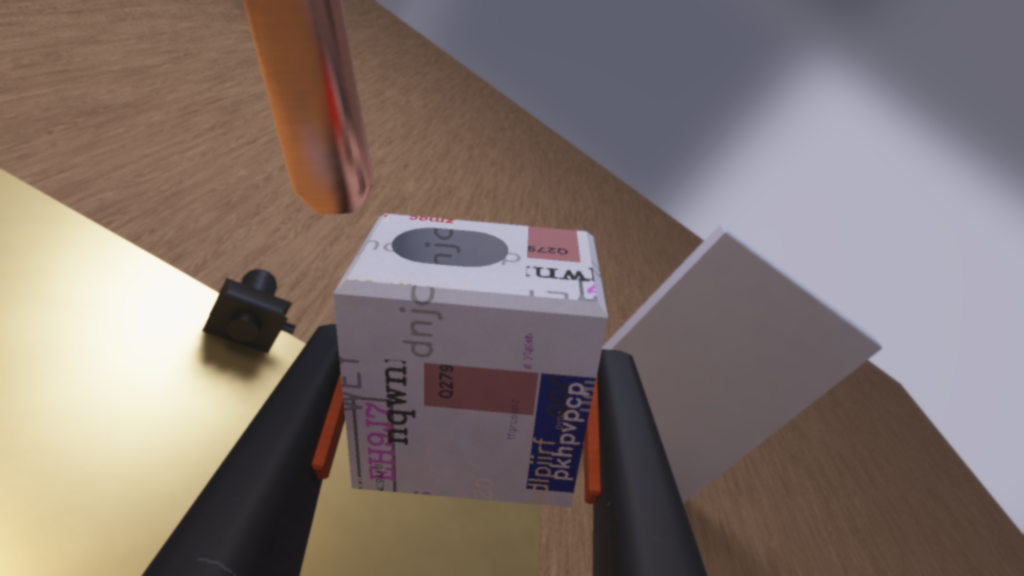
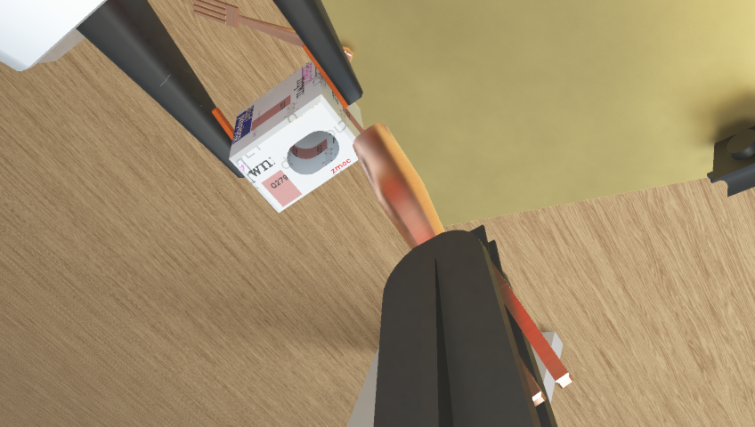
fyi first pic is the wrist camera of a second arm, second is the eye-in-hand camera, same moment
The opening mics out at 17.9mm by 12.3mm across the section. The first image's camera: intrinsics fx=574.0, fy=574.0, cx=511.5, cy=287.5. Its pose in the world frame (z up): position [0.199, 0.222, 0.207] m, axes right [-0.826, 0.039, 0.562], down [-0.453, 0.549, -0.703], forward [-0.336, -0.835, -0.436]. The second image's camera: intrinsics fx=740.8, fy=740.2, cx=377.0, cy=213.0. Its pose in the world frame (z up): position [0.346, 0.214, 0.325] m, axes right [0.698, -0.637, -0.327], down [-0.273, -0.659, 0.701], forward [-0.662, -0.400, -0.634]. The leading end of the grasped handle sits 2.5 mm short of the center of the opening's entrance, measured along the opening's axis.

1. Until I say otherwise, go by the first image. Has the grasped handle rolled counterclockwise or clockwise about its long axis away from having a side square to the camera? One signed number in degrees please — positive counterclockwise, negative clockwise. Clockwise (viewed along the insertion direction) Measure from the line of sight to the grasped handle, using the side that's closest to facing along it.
-22

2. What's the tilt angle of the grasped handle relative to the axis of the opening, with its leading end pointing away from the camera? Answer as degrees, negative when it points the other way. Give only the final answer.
-2

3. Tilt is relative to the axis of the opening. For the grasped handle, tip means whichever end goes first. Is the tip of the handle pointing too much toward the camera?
Yes

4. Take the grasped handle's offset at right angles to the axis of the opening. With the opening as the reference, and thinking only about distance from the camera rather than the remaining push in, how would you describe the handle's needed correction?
Closer to the camera

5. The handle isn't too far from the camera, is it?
Yes, it is.

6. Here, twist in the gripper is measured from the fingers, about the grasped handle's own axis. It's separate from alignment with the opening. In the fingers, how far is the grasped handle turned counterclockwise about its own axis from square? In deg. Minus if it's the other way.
0

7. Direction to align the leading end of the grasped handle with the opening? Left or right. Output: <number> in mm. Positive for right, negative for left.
17

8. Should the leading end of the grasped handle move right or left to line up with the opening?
right

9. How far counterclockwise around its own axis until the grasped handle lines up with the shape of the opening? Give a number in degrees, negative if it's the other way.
0

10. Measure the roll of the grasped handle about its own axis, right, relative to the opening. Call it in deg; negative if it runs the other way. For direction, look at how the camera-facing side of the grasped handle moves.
0

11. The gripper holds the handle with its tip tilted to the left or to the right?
The tip is tilted to the right.

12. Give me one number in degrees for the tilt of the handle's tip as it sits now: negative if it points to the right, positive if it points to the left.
-7°

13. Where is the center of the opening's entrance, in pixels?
(450, 246)

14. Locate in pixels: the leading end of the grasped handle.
(339, 208)

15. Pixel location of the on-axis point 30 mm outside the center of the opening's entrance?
(455, 33)

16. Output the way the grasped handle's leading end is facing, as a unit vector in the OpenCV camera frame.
[0.06, 0.86, 0.50]

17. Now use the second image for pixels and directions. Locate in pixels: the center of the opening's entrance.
(313, 153)

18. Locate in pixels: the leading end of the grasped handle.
(368, 135)

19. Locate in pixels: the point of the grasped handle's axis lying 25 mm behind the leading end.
(385, 164)

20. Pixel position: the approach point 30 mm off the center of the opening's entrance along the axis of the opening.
(314, 198)

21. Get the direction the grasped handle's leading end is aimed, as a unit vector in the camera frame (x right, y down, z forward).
[-0.20, -0.43, 0.88]

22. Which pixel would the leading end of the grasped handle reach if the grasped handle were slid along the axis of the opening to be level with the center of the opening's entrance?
(368, 132)

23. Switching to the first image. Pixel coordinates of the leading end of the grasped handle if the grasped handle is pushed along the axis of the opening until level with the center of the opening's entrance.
(340, 223)
